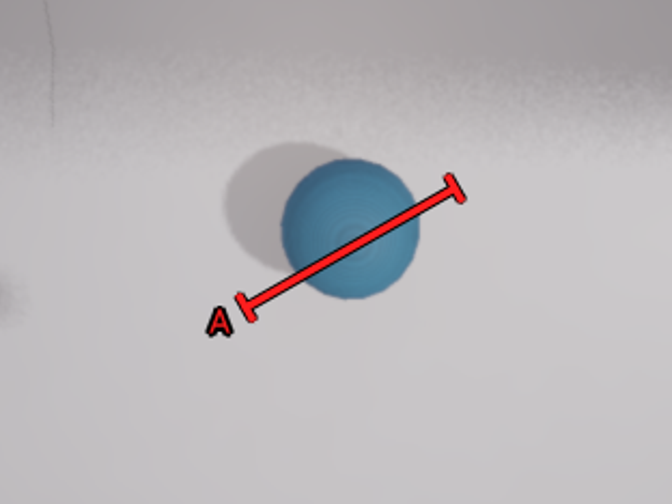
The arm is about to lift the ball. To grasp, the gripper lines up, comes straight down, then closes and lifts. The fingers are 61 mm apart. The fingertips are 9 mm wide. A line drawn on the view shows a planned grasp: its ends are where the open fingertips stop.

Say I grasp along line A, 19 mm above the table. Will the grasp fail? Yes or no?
No
